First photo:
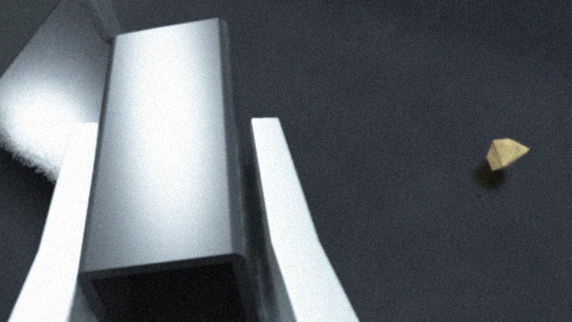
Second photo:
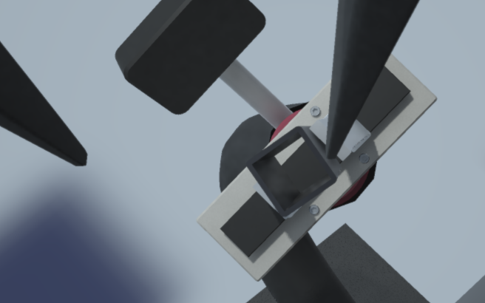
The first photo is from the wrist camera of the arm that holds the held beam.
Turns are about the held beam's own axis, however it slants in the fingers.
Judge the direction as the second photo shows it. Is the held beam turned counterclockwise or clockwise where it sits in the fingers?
Clockwise
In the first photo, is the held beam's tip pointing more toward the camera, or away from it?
Away
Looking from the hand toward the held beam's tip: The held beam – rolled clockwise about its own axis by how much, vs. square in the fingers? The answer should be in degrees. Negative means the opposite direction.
-11
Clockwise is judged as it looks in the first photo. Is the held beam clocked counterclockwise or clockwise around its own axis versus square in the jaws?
Counterclockwise
